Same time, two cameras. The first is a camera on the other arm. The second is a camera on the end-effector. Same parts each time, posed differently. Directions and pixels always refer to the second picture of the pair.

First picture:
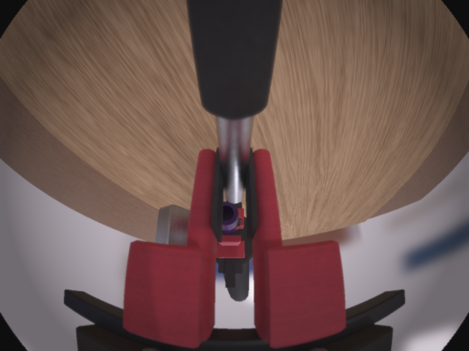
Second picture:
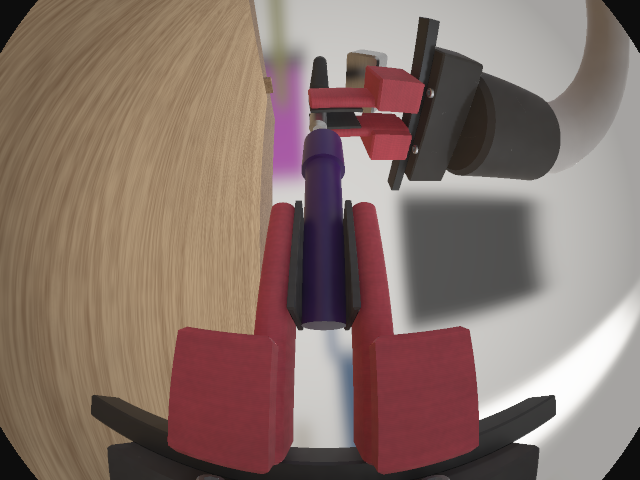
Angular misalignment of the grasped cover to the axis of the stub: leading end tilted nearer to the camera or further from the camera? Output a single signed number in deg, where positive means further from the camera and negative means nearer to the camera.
-1

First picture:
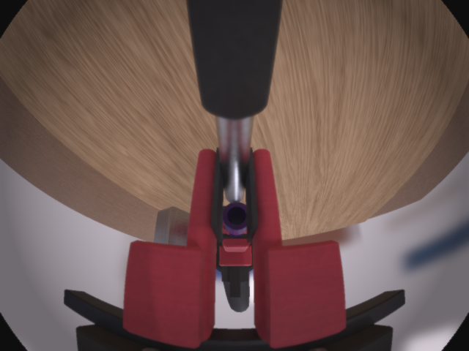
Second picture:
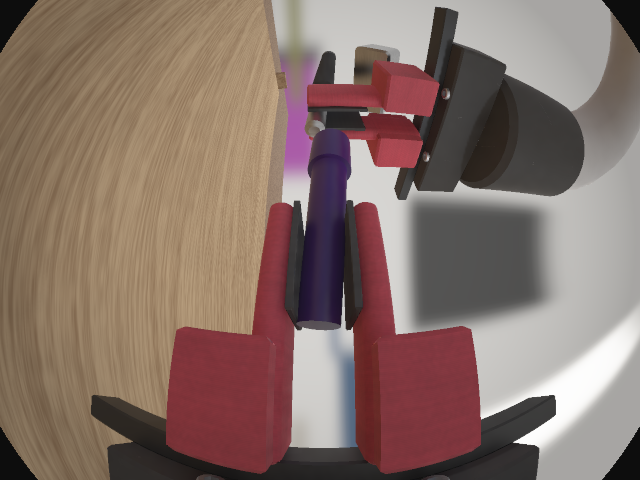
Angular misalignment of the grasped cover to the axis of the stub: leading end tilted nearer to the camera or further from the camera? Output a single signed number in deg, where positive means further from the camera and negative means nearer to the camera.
0
